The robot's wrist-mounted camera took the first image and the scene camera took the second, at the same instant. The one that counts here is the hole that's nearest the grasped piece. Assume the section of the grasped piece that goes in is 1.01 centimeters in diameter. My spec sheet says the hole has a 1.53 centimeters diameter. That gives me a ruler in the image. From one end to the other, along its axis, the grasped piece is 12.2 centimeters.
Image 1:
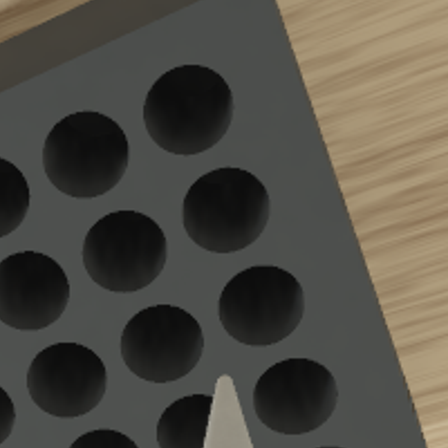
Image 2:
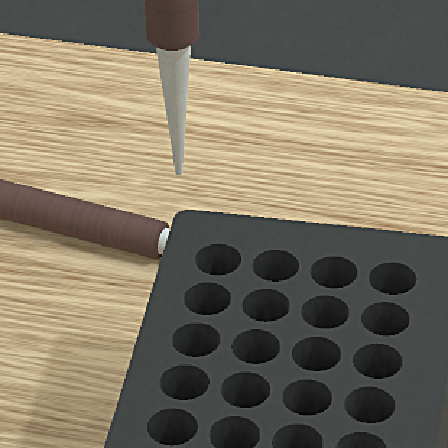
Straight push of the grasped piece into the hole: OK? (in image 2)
Yes. It's lined up and straight, so slide it straight in.
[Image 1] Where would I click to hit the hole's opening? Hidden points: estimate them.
[225, 210]
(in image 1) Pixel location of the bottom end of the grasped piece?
[224, 382]
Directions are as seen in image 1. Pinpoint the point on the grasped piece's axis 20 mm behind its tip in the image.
[227, 441]
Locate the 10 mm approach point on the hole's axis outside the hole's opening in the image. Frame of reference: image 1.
[226, 226]
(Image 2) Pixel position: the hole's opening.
[184, 382]
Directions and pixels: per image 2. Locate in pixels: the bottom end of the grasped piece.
[178, 172]
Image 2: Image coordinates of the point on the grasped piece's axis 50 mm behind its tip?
[172, 30]
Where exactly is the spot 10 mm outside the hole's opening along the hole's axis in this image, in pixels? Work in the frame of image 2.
[183, 358]
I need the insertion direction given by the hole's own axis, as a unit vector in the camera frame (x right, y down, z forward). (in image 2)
[0.06, 0.79, 0.61]
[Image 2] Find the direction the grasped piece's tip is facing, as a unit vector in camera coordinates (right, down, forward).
[0.06, 0.79, 0.61]
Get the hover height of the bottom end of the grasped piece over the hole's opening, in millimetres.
84 mm
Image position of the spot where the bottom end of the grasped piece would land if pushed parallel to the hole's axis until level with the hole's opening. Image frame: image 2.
[188, 384]
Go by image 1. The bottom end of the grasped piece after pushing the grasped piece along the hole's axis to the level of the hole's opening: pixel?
[216, 210]
